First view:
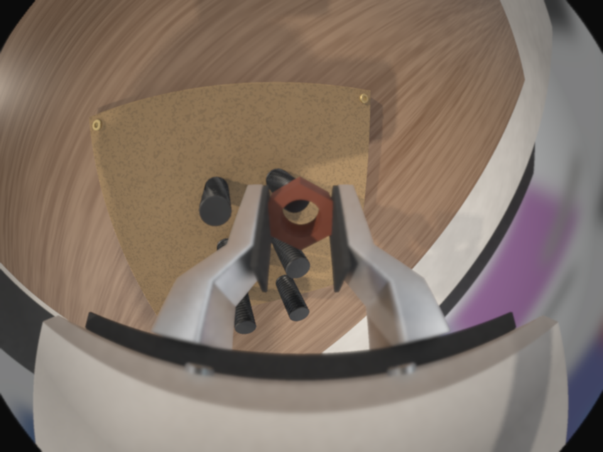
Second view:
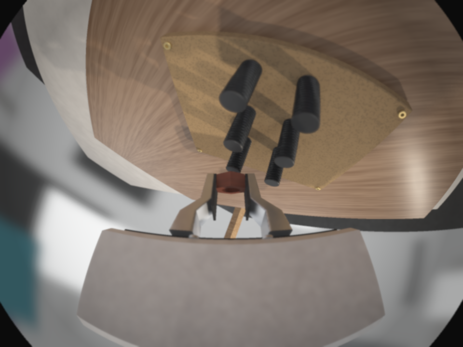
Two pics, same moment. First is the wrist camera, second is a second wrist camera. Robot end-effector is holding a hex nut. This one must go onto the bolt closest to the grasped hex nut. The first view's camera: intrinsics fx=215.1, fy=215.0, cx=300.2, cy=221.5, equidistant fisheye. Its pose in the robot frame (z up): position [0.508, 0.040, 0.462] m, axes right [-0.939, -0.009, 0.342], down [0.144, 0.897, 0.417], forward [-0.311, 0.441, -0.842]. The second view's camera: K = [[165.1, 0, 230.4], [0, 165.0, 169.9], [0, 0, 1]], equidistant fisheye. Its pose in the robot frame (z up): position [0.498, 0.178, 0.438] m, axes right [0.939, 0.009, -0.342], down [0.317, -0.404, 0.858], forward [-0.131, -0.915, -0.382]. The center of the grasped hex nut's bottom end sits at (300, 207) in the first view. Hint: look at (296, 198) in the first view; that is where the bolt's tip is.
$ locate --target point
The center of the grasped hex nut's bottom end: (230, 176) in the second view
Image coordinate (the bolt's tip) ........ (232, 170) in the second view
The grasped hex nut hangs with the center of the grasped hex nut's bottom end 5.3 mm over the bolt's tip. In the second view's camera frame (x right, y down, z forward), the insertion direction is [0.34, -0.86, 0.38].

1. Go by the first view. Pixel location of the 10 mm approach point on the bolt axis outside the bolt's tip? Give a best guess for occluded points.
(306, 208)
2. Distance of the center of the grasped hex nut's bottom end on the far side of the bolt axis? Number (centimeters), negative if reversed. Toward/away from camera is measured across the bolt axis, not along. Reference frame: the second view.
-0.13
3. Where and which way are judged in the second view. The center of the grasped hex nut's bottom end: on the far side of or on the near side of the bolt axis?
near side
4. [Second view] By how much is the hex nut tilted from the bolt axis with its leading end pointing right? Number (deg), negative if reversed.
-20.1
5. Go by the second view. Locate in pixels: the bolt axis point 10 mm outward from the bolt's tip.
(228, 182)
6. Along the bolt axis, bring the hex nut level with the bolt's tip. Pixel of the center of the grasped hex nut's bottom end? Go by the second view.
(233, 170)
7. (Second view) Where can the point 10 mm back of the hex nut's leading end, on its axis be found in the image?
(230, 190)
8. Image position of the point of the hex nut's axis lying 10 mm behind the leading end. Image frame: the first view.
(300, 219)
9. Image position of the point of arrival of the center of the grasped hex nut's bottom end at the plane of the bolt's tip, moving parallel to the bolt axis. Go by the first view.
(295, 202)
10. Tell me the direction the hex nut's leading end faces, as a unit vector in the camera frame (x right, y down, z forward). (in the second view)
[0.00, -0.93, 0.38]
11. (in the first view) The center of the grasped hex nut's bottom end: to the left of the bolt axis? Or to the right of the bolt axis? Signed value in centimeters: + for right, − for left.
-0.04
